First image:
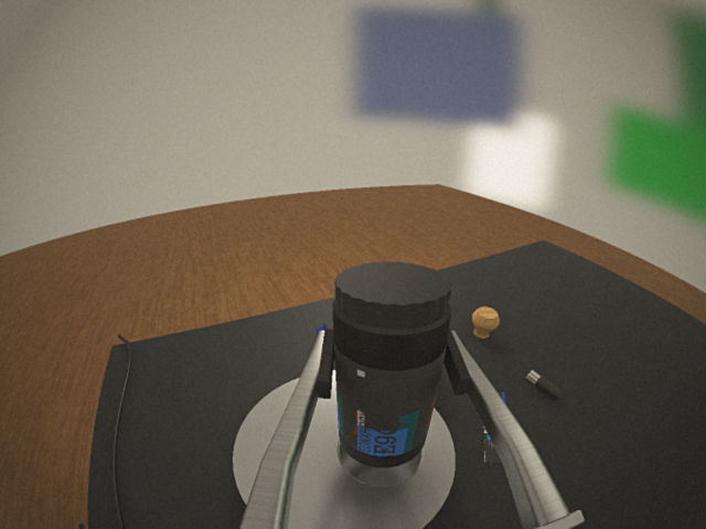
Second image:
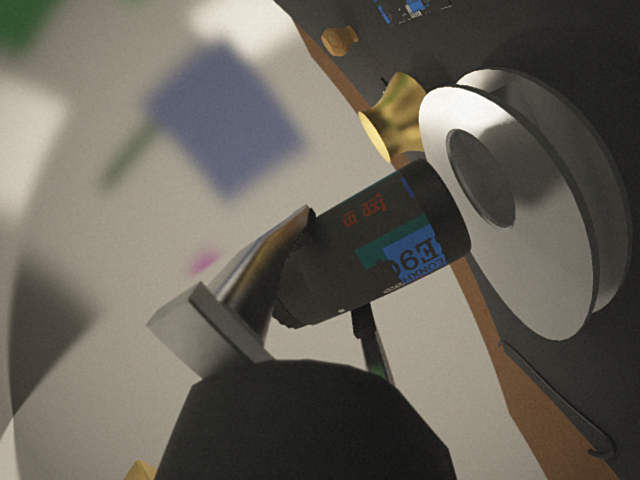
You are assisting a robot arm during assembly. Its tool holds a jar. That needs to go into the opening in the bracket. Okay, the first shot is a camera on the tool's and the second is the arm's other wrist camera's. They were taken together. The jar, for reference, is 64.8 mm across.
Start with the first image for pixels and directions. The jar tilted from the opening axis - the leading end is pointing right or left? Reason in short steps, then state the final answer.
Leading end at (382,434)
50 mm back along its center line: (386,387)
If it were straight, that would be at (389,393)
The difference has a component of 4.2 px left
At about 1.57 px/mm, that's 4.2 / 1.57 = 2.7 mm
Its back end leans asin(2.7 / 50) = 3° that way, so its leading end points right
Answer: right
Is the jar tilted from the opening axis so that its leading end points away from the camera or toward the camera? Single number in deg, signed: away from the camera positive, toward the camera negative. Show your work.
If it were straight, the jar would be seen about 32° from end-on
It's seen about 38° from end-on
Its back end leans 38 - 32 = 6° away from the camera, so its leading end points toward the camera
Answer: -6
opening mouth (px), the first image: (381,448)
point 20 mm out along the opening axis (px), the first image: (383,436)
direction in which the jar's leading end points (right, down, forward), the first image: [0.01, 0.95, 0.31]
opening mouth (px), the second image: (478,181)
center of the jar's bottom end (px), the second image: (447,204)
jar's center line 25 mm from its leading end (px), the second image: (411,223)
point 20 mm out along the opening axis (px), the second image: (453,196)
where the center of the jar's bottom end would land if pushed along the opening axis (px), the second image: (480,184)
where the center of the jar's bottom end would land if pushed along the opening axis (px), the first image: (379,450)
